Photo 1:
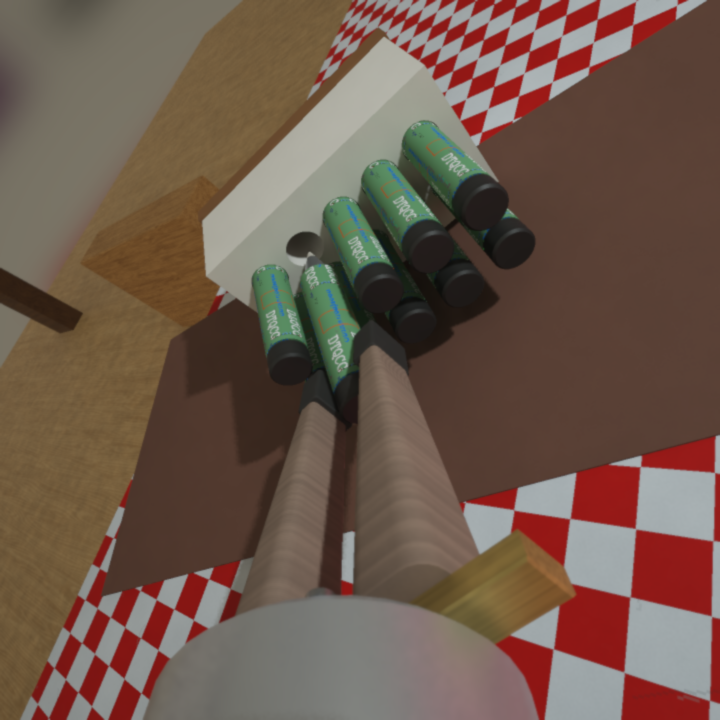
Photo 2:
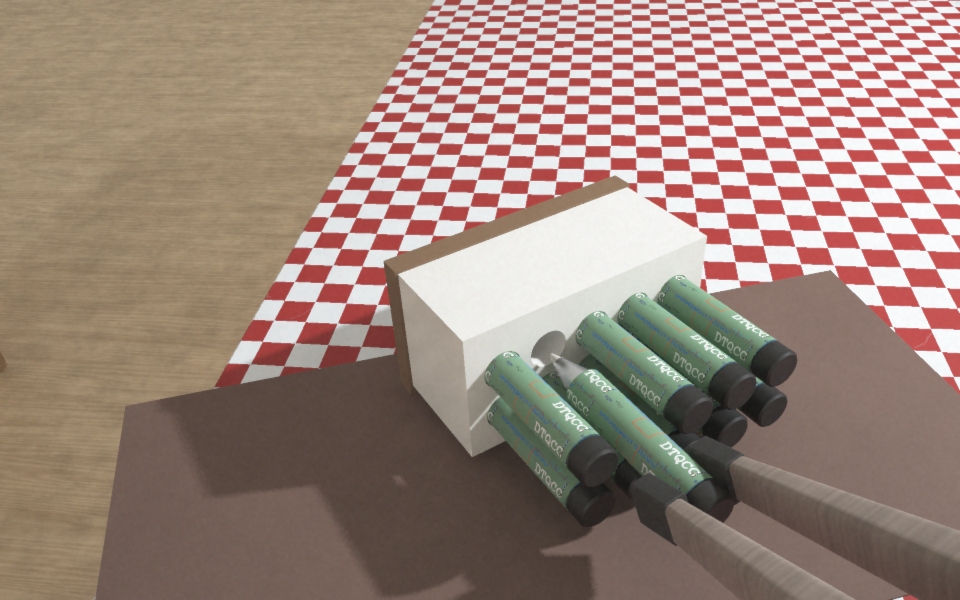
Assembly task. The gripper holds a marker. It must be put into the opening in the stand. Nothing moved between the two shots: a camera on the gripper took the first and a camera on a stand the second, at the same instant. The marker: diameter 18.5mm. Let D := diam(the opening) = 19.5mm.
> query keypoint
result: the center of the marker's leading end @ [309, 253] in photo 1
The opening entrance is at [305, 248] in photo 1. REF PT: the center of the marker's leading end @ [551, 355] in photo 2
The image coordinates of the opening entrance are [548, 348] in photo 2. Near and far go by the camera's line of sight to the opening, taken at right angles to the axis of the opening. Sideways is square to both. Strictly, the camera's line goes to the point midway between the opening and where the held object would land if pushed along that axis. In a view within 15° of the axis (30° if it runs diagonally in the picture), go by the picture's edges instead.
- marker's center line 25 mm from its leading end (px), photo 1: [319, 281]
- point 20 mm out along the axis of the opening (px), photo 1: [312, 269]
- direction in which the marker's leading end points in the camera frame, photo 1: [-0.26, -0.67, 0.70]
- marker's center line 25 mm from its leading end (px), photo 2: [584, 386]
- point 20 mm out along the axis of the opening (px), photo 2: [574, 372]
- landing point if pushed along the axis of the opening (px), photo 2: [548, 353]
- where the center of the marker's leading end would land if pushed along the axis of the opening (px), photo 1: [309, 252]

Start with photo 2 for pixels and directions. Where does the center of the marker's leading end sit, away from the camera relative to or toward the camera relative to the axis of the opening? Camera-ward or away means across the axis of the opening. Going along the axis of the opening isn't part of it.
away

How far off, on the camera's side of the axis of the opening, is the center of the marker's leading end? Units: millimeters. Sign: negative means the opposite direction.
-2.4

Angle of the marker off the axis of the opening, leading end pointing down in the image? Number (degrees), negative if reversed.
-1

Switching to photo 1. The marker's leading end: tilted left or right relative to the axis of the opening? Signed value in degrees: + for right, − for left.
0

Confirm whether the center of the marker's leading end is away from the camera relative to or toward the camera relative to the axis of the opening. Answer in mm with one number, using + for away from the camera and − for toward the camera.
2.4
